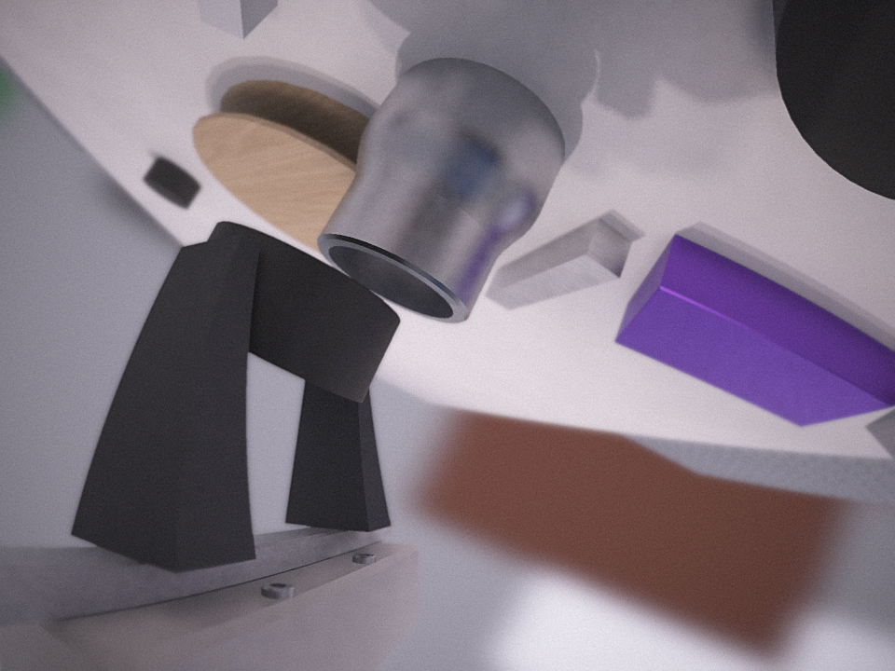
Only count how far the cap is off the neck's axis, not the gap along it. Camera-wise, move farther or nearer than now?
Farther

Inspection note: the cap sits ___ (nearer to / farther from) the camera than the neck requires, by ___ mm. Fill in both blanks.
Nearer to, 7.8 mm

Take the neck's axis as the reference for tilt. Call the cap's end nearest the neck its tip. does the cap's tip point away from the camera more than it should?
no

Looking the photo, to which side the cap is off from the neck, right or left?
Left
